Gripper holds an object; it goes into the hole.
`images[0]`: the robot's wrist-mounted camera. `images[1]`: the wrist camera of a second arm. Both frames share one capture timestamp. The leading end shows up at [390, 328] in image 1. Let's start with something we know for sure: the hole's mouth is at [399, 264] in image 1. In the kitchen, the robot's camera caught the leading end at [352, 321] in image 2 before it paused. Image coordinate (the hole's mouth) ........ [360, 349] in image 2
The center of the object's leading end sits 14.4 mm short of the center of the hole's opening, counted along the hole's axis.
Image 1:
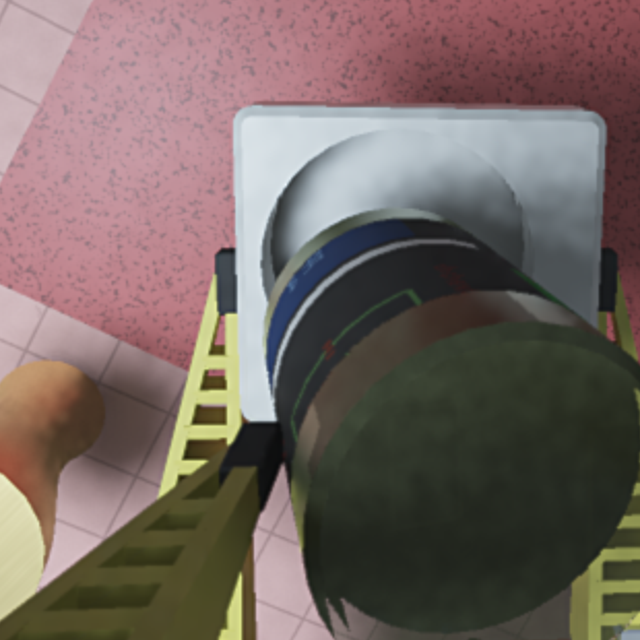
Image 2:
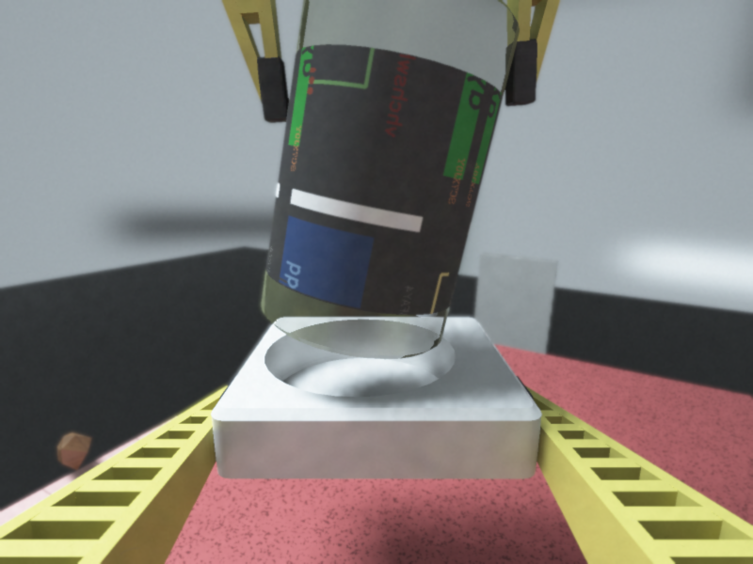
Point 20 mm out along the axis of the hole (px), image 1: [399, 286]
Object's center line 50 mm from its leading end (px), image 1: [444, 415]
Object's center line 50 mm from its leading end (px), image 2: [384, 158]
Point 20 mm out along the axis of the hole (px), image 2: [360, 294]
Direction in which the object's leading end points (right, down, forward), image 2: [-0.19, 0.95, 0.24]
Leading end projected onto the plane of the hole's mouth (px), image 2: [353, 363]
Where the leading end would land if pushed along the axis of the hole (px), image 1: [390, 310]
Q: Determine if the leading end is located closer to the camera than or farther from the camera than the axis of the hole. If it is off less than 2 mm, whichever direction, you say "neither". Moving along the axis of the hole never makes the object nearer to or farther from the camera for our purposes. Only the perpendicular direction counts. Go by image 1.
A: Farther
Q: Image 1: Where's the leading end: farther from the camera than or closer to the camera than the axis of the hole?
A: Farther
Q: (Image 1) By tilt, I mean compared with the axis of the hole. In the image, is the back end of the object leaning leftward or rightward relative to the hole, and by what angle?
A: Rightward, 11°
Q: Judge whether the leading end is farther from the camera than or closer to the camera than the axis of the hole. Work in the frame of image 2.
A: Closer
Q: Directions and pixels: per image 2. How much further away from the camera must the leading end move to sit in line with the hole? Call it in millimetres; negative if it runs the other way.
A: 11
